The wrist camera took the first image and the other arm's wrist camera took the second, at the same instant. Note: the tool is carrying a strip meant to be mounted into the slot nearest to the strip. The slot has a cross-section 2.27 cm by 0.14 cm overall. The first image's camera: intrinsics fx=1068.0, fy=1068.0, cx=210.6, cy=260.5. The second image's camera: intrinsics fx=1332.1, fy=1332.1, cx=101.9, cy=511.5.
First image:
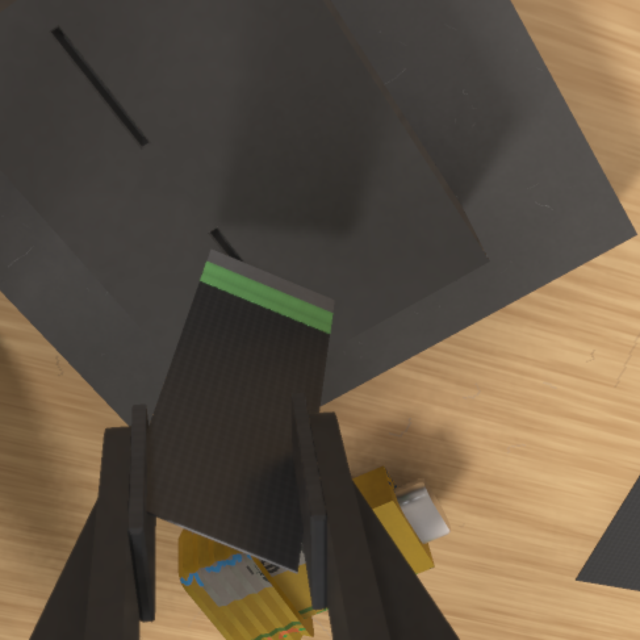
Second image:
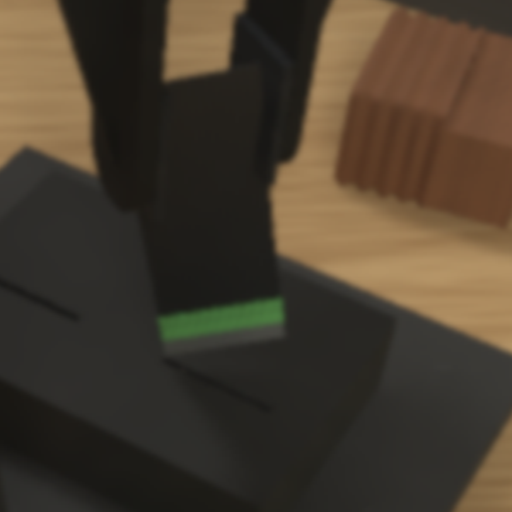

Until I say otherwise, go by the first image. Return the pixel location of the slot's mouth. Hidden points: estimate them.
(251, 278)
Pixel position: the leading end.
(272, 275)
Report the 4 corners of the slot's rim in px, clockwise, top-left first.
(210, 233), (216, 229), (290, 321), (283, 325)
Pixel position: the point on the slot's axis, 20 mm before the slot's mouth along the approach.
(260, 348)
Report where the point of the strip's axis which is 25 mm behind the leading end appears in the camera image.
(251, 363)
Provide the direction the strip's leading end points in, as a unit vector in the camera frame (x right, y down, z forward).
[0.17, -0.49, 0.85]
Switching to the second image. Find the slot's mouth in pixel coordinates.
(216, 383)
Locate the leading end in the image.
(224, 344)
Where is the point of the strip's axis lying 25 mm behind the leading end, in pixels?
(210, 247)
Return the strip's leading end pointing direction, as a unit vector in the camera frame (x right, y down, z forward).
[0.17, 0.55, 0.81]
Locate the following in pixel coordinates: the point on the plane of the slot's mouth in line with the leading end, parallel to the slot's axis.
(222, 365)
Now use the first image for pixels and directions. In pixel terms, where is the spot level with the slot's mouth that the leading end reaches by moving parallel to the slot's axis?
(269, 259)
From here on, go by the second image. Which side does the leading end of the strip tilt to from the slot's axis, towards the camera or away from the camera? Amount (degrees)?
5° away
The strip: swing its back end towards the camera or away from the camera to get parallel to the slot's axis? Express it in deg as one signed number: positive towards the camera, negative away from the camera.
-5
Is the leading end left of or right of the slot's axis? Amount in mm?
1 mm right
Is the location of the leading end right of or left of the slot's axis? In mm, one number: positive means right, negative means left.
1
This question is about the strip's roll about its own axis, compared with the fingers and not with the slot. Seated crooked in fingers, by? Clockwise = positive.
+24°
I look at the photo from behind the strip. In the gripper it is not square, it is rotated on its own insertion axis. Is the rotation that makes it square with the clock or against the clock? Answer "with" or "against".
against
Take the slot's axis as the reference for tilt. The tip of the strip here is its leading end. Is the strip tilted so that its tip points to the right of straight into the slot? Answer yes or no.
yes
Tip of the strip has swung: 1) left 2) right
2
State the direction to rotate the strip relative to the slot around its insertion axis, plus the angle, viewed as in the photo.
clockwise, 35°
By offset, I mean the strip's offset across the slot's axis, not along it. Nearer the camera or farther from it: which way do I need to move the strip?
Nearer the camera.
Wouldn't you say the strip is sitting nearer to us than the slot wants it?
No
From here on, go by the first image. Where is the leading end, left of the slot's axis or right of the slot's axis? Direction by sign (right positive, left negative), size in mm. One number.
4
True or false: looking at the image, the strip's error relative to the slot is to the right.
True
